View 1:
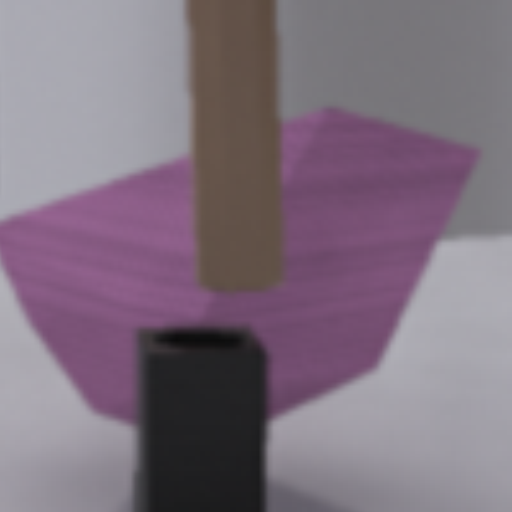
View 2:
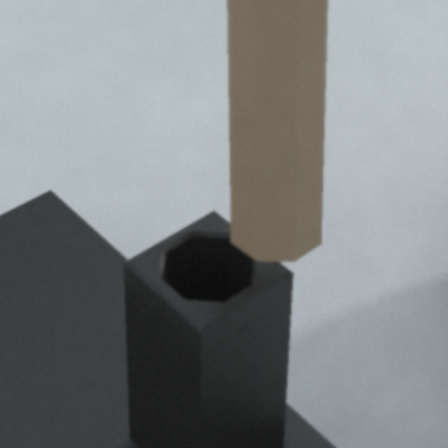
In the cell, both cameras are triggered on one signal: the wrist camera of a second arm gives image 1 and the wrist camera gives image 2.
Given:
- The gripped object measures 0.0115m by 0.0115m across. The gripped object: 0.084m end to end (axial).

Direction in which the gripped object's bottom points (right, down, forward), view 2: [0.02, 0.91, 0.42]
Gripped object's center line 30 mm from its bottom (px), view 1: (232, 63)
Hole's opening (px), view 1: (200, 338)
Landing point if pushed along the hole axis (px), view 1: (238, 327)
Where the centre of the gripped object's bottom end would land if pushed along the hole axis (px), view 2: (274, 268)
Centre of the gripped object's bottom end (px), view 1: (239, 284)
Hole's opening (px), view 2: (208, 265)
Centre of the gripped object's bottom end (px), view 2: (276, 233)
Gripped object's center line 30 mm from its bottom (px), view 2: (277, 30)
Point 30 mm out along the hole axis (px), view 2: (210, 75)
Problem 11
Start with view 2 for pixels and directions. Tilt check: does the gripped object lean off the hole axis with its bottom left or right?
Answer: Right
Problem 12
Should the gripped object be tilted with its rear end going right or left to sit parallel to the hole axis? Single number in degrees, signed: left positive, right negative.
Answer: -2
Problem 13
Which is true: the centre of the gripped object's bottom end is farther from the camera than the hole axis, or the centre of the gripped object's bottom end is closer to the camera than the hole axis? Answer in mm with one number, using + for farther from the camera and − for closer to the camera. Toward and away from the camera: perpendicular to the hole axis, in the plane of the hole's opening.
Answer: 0.0
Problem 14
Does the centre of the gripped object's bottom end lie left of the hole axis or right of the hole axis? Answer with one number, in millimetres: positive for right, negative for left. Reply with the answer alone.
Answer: 8.7
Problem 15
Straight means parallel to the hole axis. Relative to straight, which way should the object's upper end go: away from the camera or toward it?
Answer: Its upper end should go toward the camera.
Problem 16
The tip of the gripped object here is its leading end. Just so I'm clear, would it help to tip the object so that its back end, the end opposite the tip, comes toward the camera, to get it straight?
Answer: Yes
